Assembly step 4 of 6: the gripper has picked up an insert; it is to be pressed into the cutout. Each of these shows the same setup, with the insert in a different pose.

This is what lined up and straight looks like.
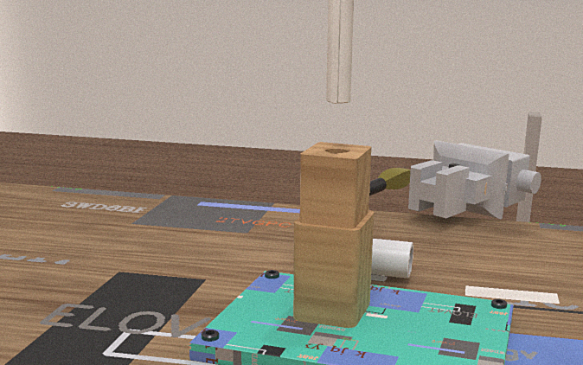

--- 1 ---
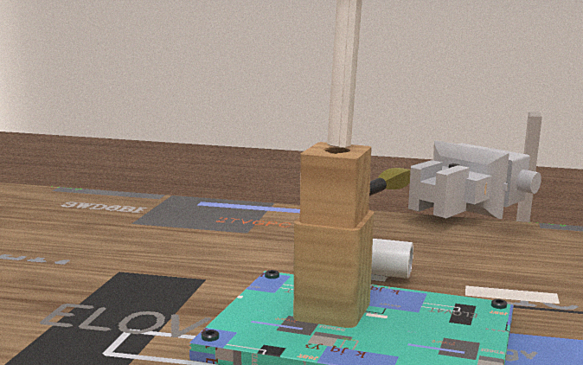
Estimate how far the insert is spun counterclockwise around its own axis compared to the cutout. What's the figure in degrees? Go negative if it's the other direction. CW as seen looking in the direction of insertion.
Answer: 28
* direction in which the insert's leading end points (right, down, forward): [-0.07, 0.95, 0.31]
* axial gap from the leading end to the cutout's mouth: 1.5 mm

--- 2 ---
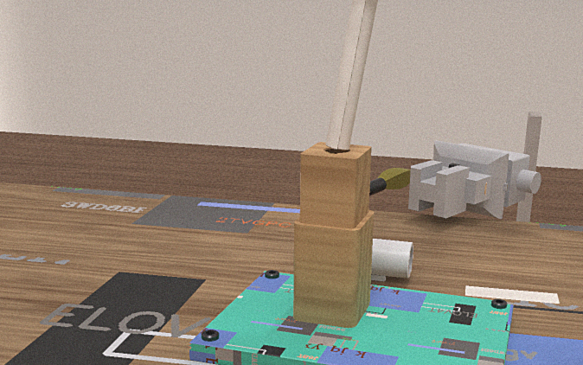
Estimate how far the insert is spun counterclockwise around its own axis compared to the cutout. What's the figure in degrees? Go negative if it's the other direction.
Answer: 4
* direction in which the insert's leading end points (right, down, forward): [-0.19, 0.95, 0.26]
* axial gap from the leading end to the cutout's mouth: 0.9 mm

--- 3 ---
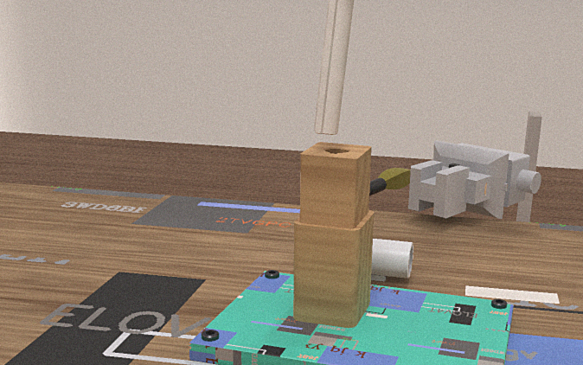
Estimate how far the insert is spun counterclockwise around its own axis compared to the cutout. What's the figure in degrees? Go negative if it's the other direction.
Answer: -14
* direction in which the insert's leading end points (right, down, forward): [-0.12, 0.94, 0.33]
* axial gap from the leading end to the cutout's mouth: 6.4 mm

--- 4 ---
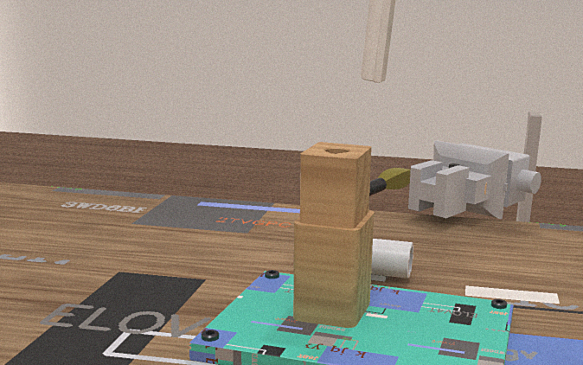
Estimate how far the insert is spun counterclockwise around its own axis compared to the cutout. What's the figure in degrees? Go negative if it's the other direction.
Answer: 29
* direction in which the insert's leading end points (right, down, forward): [-0.11, 0.90, 0.42]
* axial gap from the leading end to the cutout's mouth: 25.4 mm

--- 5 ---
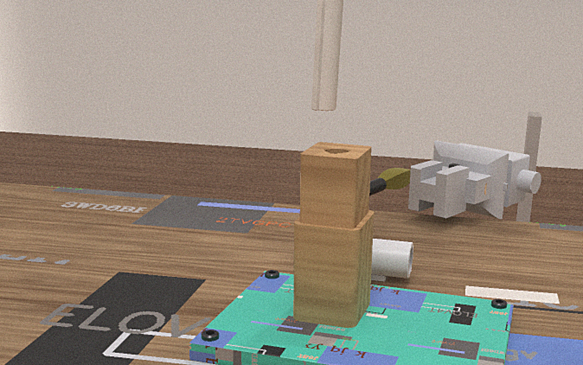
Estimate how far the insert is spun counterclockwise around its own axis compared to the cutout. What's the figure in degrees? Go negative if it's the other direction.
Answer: -25
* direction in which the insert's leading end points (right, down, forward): [-0.07, 0.91, 0.40]
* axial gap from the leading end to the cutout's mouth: 13.5 mm

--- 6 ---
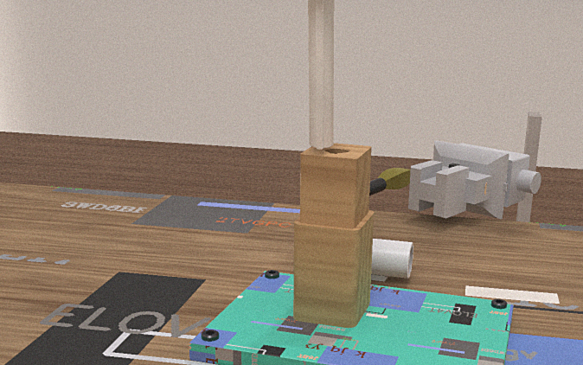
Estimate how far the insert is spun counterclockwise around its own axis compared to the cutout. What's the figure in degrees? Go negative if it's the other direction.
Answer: 10
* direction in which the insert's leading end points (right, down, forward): [-0.01, 0.91, 0.42]
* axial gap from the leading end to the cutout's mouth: 1.9 mm

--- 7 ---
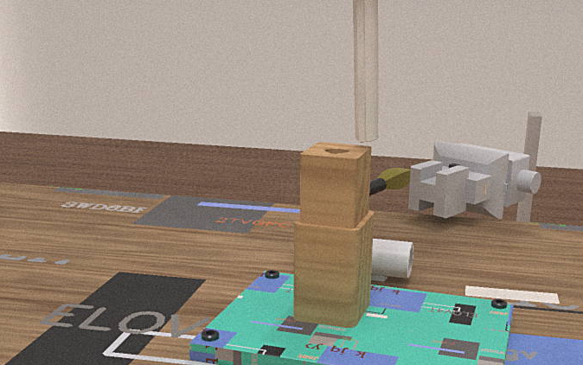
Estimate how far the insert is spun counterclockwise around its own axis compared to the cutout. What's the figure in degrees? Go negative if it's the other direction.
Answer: -5
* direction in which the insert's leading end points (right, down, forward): [0.02, 0.90, 0.44]
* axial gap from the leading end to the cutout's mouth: 3.1 mm
